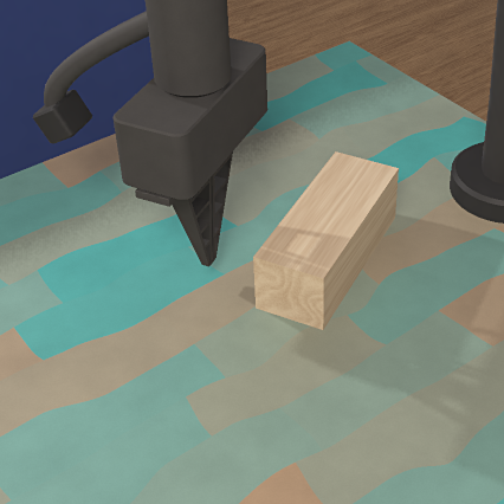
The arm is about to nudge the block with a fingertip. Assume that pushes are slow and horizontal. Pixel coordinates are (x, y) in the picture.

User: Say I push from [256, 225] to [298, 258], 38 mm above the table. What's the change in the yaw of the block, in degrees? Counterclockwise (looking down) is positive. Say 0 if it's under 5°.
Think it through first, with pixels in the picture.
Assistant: In the picture, it goes mostly right.
The center of mass is at [329, 235]. Projected to the push's height, it's at [329, 220].
The push's line passes below the center of mass.
Pushing right, below the center of mass, turns it counterclockwise.
Answer: 20
